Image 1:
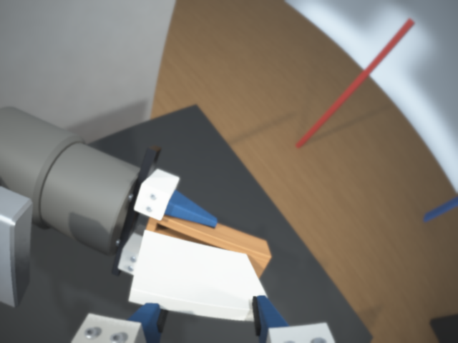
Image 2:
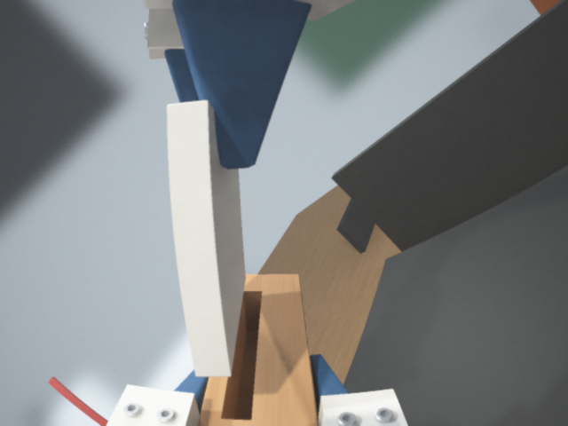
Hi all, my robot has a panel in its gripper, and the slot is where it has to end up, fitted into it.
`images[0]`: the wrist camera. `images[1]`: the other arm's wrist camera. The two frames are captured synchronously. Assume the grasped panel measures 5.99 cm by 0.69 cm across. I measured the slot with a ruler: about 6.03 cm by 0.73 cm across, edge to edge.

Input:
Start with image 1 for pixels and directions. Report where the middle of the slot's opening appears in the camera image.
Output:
[200, 245]
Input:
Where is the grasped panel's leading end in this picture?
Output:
[195, 248]
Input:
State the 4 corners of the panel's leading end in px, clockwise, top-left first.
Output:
[145, 229], [246, 254], [241, 263], [142, 240]
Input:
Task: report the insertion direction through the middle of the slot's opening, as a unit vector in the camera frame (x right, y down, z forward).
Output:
[-0.02, -0.21, 0.98]
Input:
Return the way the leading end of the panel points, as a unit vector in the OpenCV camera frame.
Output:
[-0.19, -0.23, 0.95]
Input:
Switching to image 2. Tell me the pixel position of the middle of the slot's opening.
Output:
[246, 340]
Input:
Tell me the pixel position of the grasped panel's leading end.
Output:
[228, 313]
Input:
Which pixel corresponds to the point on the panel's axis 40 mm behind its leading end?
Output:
[216, 166]
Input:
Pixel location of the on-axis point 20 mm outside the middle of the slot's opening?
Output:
[241, 285]
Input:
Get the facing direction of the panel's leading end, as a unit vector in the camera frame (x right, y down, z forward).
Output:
[0.05, 0.99, 0.12]
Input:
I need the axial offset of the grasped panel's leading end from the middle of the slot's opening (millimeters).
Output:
12.8 mm
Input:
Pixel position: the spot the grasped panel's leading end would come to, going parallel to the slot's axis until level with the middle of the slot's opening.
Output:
[232, 347]
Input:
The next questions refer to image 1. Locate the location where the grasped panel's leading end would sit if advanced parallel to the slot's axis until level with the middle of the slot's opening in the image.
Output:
[197, 238]
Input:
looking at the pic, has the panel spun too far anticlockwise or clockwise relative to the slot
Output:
anticlockwise
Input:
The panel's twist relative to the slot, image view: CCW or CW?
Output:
CCW
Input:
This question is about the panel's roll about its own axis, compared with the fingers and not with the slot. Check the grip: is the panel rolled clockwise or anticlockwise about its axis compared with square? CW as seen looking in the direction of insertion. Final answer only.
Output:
clockwise
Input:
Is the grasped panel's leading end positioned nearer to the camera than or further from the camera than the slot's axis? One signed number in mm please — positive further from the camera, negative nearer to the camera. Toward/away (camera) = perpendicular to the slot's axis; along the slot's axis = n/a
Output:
-4.5
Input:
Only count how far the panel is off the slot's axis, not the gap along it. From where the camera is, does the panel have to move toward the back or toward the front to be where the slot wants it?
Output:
back
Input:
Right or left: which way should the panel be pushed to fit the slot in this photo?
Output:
It should be pushed to the right.
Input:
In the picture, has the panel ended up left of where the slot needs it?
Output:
Yes
